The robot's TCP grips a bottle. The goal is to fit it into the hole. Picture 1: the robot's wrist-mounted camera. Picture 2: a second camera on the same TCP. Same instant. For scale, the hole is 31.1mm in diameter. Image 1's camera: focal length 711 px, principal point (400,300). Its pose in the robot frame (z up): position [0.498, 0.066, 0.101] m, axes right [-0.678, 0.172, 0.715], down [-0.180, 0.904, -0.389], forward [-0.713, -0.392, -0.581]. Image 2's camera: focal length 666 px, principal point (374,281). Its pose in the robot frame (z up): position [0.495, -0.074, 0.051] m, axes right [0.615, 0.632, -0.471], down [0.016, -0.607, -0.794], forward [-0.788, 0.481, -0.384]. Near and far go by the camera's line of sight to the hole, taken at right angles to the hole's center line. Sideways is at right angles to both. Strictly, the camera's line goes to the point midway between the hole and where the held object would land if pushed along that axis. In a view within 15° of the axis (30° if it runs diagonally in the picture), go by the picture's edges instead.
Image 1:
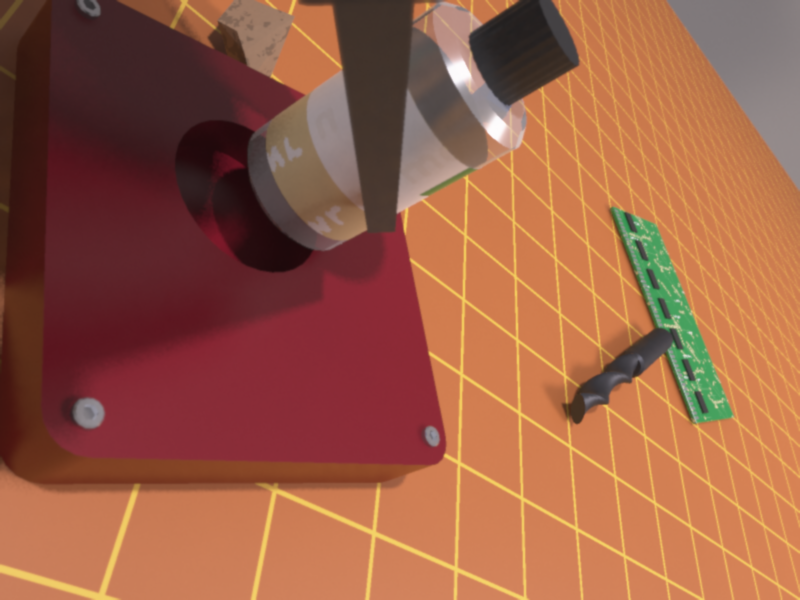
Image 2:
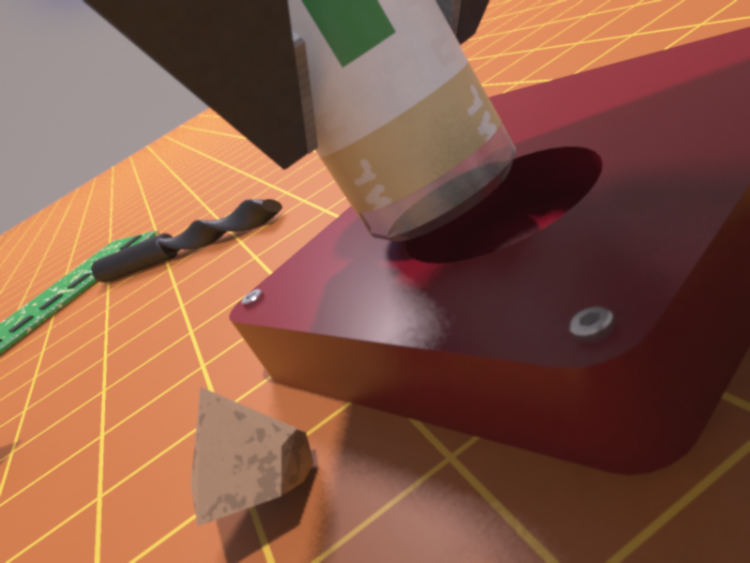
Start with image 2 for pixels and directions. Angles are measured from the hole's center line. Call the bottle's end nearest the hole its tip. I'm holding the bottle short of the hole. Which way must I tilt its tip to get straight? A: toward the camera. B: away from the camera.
B

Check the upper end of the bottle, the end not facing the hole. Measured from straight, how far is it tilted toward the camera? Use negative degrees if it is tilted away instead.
-5°

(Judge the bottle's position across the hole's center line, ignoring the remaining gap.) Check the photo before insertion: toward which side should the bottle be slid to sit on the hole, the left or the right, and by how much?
The right, 6.8 mm

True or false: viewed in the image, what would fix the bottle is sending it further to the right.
True

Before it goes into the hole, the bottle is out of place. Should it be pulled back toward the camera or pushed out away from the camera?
Pulled back

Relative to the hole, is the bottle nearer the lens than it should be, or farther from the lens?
Farther

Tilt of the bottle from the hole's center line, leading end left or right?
right

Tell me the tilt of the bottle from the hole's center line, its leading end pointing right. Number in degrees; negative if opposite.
4

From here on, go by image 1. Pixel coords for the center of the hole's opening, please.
(252,194)

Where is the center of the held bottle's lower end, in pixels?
(292,192)

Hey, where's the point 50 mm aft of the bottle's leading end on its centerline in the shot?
(522,49)

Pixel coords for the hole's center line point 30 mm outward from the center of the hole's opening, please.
(365,104)

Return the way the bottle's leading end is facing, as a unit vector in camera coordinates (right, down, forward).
[-0.78, 0.36, 0.50]

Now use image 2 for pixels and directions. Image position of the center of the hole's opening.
(498,201)

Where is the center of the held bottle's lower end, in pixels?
(446,200)

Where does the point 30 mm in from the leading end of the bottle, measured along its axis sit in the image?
(341,25)

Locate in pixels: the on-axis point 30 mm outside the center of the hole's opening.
(407,10)

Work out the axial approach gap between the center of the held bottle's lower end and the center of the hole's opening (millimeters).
2.3 mm

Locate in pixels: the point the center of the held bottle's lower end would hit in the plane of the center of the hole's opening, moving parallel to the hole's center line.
(453,212)

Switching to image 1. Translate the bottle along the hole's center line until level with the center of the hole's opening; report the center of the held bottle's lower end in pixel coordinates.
(285,197)

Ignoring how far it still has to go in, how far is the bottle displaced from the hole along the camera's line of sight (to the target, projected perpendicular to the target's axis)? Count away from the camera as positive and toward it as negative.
+7.0 mm

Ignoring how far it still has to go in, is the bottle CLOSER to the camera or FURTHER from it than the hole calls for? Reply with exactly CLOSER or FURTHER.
FURTHER

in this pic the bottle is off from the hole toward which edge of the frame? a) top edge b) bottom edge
b

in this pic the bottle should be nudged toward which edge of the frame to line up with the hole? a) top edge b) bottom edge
a
